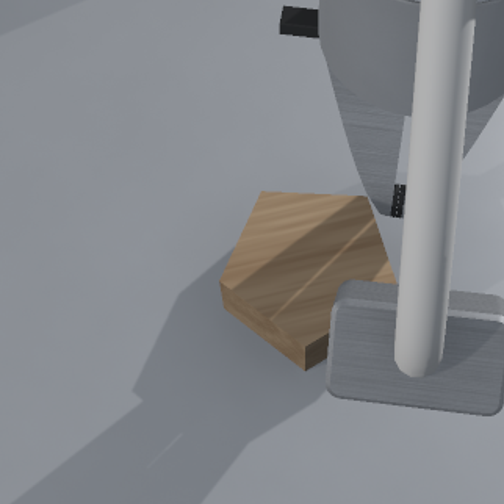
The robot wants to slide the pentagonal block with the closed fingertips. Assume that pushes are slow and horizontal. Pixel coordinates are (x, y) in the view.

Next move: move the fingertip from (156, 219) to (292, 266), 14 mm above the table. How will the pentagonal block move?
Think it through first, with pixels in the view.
In the view, it goes mostly right.
The center of mass is at (310, 273).
The push's line passes through the center of mass.
Pushing right, through the center of mass, slides it with almost no turn.
Answer: It slides along with almost no turn.
